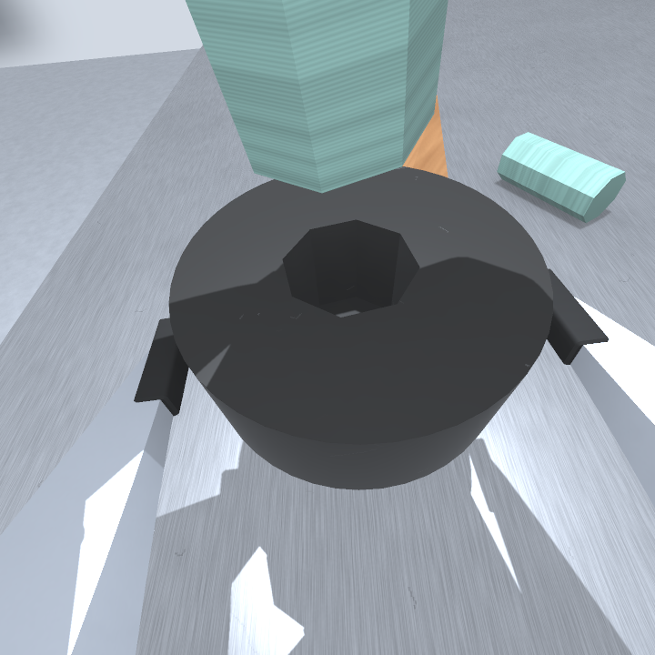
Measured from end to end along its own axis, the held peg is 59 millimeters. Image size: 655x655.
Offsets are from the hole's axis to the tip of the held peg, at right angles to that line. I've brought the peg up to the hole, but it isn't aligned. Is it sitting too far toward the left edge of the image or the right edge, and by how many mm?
The left edge, 2.0 mm
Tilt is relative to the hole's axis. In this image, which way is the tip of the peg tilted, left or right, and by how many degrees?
Right, 4.8 degrees
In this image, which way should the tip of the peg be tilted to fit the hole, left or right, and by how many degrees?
Left, 4.8 degrees
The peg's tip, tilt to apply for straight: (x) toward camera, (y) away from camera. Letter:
x
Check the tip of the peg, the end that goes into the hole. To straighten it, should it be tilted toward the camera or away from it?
Toward the camera
